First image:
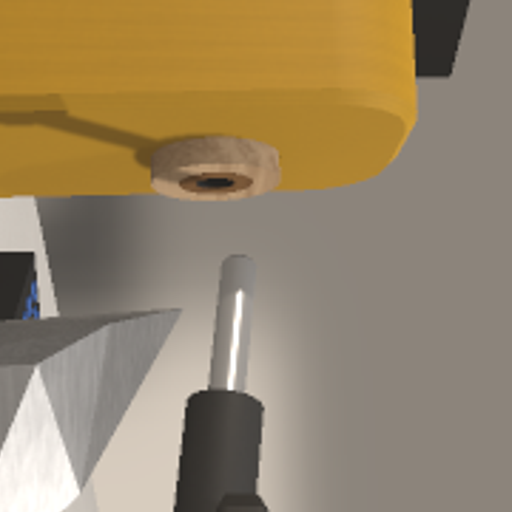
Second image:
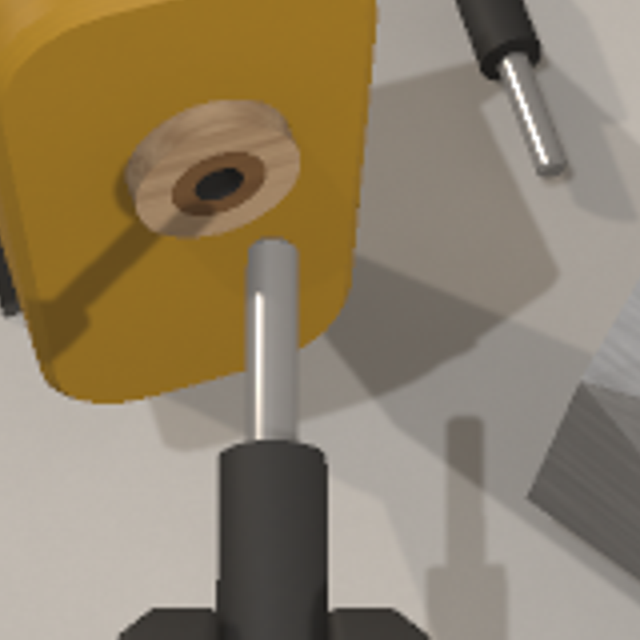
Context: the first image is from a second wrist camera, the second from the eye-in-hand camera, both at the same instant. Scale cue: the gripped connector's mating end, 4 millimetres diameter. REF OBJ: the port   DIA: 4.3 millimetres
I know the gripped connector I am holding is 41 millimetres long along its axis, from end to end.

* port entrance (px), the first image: (215, 183)
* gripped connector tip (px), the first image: (239, 261)
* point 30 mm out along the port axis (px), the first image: (225, 449)
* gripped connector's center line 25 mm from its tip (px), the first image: (218, 466)
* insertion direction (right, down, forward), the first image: [-0.04, -0.99, 0.12]
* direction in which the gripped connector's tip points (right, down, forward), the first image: [0.09, -0.90, 0.42]
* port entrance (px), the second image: (218, 184)
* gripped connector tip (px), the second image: (272, 244)
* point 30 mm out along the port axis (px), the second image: (337, 495)
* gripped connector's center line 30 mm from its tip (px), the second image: (272, 611)
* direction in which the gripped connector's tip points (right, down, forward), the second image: [0.00, -0.94, 0.34]
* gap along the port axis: 8.6 mm
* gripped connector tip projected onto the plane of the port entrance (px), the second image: (239, 161)
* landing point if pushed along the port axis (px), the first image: (236, 187)
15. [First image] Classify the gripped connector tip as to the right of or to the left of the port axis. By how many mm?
right, 2.4 mm
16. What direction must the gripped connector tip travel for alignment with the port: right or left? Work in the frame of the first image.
left
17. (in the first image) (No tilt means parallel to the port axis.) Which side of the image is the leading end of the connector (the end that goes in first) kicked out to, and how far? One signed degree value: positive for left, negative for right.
-7°
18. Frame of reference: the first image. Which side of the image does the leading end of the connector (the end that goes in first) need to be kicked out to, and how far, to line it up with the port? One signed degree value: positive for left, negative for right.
7°
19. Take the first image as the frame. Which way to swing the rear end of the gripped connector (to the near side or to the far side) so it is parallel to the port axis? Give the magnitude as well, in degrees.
far side, 18 deg
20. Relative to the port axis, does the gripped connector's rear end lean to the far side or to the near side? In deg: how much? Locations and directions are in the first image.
near side, 18 deg
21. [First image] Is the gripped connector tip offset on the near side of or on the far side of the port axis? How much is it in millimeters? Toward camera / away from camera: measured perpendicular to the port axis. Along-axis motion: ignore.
far side, 1.9 mm
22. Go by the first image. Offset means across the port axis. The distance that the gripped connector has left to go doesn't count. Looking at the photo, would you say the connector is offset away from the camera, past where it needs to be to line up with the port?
Yes
